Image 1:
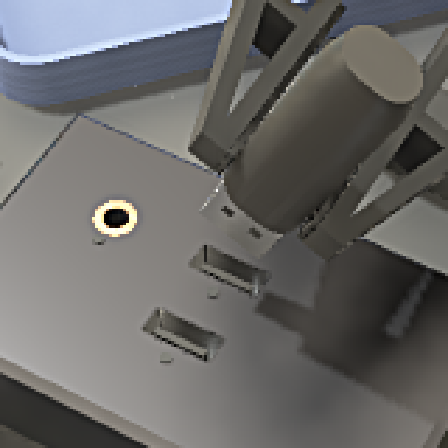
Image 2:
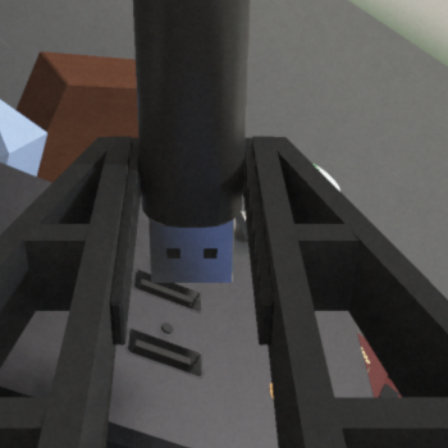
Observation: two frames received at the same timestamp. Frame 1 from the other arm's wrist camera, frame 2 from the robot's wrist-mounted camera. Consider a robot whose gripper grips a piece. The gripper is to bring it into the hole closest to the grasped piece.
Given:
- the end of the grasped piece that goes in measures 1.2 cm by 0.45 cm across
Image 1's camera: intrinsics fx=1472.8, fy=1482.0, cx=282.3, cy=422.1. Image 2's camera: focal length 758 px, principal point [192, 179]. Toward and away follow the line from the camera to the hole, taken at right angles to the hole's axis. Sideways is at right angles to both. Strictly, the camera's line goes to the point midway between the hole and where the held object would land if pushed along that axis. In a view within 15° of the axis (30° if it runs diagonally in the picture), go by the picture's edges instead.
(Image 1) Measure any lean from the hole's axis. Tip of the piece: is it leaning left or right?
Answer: Left.
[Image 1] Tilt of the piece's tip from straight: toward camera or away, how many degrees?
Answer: Away, 15°
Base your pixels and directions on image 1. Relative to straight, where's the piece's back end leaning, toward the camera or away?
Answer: It's leaning toward the camera.
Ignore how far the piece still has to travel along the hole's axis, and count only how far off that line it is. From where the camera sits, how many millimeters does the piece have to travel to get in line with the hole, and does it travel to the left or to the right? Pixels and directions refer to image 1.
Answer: 1 mm, to the left
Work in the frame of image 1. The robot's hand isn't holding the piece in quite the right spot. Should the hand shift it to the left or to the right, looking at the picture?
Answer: It should shift it to the left.
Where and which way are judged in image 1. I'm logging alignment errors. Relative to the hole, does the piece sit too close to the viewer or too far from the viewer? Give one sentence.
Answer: It sits too close to the viewer.
